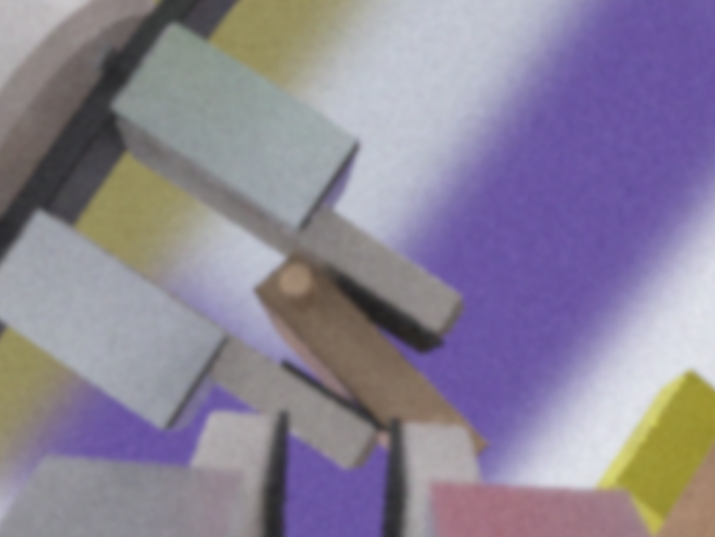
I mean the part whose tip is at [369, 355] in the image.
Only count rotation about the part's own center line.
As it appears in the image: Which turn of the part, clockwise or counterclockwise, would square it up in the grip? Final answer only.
Counterclockwise
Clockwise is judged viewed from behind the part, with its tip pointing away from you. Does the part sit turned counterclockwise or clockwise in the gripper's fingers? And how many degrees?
13.7° counterclockwise
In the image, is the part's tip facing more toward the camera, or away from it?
Toward
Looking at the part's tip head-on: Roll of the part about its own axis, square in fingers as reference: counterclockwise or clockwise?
Clockwise
